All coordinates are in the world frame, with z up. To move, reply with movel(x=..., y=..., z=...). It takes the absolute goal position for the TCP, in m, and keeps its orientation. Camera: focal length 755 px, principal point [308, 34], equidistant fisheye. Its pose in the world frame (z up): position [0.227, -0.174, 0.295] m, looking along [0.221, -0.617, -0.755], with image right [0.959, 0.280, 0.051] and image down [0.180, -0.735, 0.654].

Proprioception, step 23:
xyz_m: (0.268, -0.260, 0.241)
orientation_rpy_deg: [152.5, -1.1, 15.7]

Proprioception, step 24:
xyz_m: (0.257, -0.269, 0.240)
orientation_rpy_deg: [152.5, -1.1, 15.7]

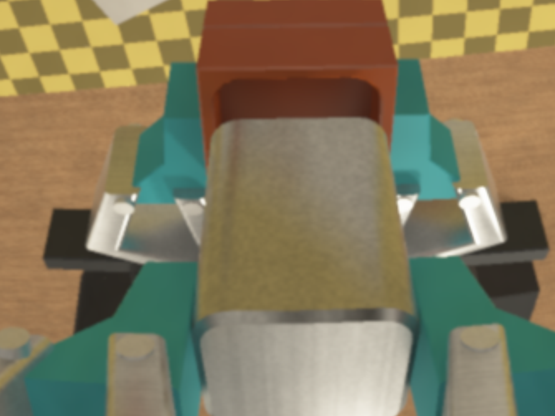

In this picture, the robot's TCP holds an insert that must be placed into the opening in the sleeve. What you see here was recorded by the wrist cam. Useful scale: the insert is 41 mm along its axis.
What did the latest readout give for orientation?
[152.5, -1.1, 15.7]
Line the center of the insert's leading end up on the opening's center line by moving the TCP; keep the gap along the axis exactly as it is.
movel(x=0.257, y=-0.269, z=0.240)
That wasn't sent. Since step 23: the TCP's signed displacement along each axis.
(-0.011, -0.009, -0.001)
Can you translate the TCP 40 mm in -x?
movel(x=0.217, y=-0.269, z=0.240)
